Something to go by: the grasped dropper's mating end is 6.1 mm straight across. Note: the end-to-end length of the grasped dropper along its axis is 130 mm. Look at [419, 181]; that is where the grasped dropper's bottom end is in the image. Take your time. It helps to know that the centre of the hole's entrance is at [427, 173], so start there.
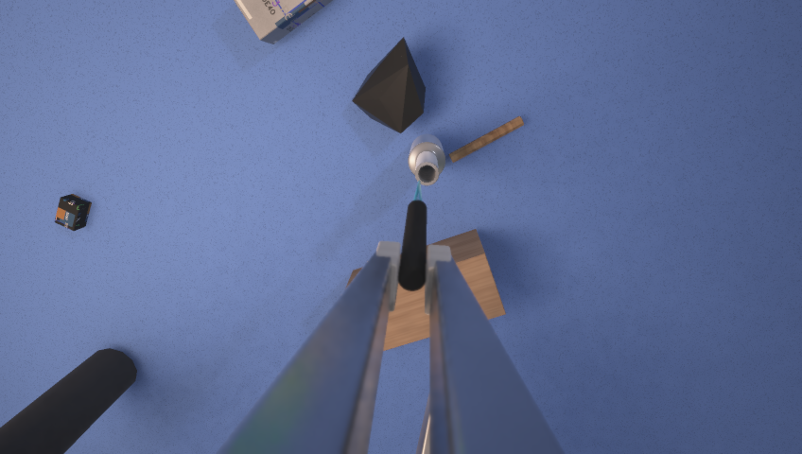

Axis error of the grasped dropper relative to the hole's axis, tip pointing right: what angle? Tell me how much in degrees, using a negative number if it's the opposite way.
0

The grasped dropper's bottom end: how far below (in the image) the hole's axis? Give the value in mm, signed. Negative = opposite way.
2

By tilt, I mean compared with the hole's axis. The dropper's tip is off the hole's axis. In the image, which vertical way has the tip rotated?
Up

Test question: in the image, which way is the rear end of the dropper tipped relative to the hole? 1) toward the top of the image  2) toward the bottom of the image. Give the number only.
2
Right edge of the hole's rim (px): [435, 174]
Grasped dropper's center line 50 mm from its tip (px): [417, 206]
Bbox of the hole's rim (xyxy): [418, 165, 435, 182]
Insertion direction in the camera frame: [0.06, -0.30, 0.95]
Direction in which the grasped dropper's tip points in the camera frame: [0.06, -0.37, 0.93]
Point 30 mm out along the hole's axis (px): [427, 183]
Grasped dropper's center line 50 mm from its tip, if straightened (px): [418, 200]
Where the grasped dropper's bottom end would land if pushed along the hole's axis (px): [419, 177]
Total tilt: 4 degrees
